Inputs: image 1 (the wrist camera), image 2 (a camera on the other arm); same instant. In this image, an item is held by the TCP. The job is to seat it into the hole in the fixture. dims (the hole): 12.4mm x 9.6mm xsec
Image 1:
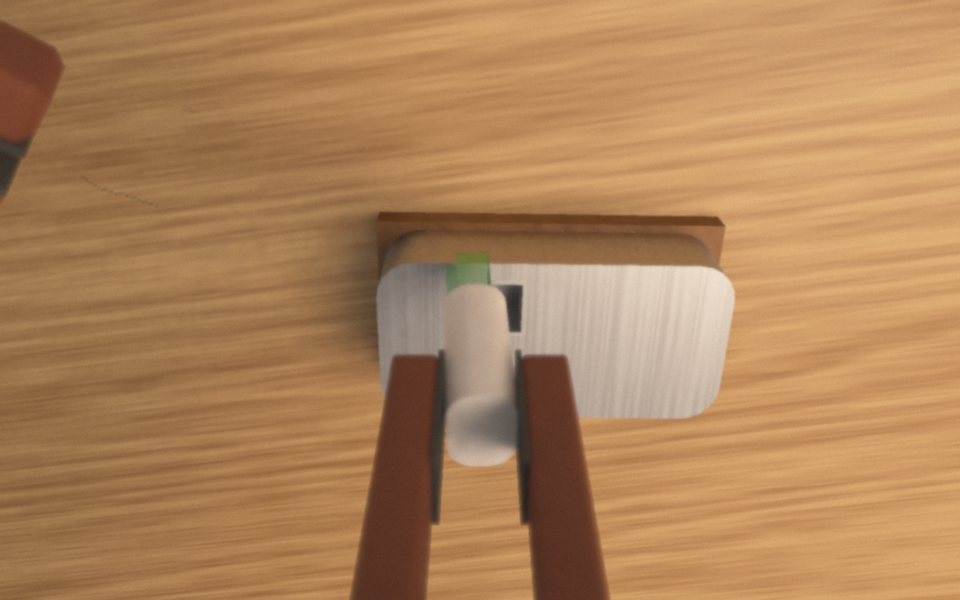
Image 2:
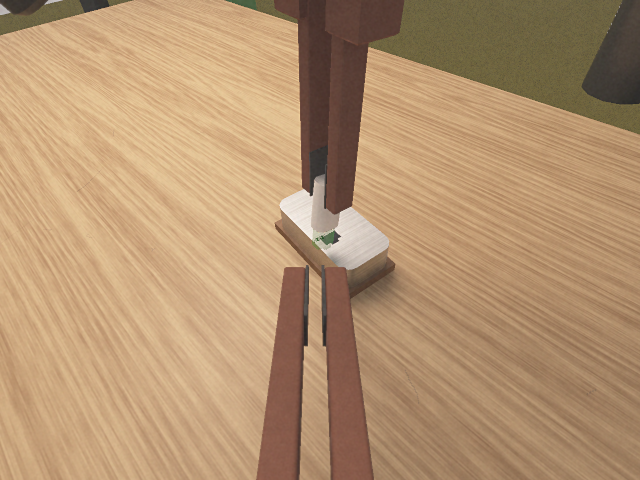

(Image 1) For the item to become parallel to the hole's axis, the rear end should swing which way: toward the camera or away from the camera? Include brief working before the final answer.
Leading end at [472, 275]
30 mm back along its center line: [477, 366]
If it were straight, that would be at [471, 343]
The difference has a component of 24.0 px away from the camera
At about 4.76 px/mm, that's 24.0 / 4.76 = 5.0 mm
Its rear end leans asin(5.0 / 30) = 10° that way, so its leading end points toward the camera
Final answer: Toward

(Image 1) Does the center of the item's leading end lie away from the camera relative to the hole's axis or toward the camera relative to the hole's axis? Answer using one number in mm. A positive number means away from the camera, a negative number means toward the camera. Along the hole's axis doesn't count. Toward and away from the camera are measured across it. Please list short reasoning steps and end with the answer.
Image 1: leading end at [472, 275], hole at [506, 308]
Image 2: leading end at [322, 244], hole at [330, 237]
Let g be the gap along the axis, d the offset away from image 1's camera, and s the offset to the right in image 1
s ≈ -7.3 mm
In image 1 it looks -7.7 mm out along the axis: 0.45 g + 0.89 d + 0.04 s = -7.7
In image 2 it looks -4.0 mm out along the axis: 0.68 g + 0.47 d + 0.56 s = -4.0
Solving: g = 9.0 mm, d = -12.9 mm
Final answer: -12.9

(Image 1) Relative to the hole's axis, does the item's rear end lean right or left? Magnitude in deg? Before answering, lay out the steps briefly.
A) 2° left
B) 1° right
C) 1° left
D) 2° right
Leading end at [472, 275]
30 mm back along its center line: [477, 366]
If it were straight, that would be at [471, 343]
The difference has a component of 5.9 px right
At about 5.49 px/mm, that's 5.9 / 5.49 = 1.1 mm
Its rear end leans asin(1.1 / 30) = 2° that way, so its leading end points left
Final answer: D

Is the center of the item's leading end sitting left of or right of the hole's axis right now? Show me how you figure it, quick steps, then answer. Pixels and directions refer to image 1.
Leading end at [472, 275], hole at [506, 308]
Gap along the axis ≈ 9.2 mm
Pushed straight in, it lands at [472, 258]
Its miss has a component of 32.1 px left
Scale that way ≈ 4.38 px/mm
Offset = 32.1 / 4.38 = 7.3 mm
Final answer: Left

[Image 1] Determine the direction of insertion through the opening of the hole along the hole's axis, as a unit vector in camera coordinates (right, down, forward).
[0.00, -0.44, 0.90]

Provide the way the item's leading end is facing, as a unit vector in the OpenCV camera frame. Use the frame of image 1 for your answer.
[-0.04, -0.59, 0.81]

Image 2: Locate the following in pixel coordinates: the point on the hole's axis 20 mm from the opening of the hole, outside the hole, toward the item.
[330, 216]

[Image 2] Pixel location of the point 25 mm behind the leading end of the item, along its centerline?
[326, 211]

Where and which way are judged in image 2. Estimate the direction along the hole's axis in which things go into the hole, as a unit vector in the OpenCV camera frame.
[0.04, 0.67, 0.74]

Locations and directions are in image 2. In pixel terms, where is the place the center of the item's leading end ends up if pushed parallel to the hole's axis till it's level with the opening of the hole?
[322, 253]

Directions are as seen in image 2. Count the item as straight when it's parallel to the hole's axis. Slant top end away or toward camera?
toward

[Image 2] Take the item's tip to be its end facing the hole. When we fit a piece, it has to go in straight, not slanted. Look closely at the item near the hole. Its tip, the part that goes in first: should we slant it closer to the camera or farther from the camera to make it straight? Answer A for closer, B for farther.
B
